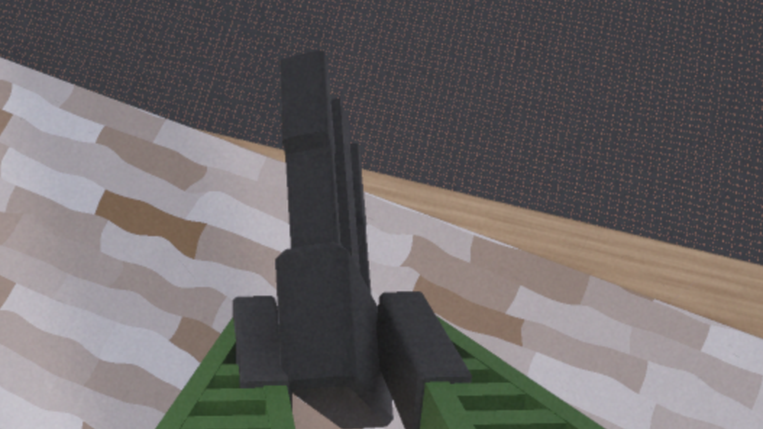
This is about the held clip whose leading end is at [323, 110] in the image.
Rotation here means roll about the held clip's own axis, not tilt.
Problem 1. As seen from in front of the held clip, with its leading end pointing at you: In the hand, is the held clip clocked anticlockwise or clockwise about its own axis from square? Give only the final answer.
Clockwise
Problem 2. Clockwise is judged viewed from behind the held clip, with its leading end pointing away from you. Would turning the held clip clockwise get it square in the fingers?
Yes
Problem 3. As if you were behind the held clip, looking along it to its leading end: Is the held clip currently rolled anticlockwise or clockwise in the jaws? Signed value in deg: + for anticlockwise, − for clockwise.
18
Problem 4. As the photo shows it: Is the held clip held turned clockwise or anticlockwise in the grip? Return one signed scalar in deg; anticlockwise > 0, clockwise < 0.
18
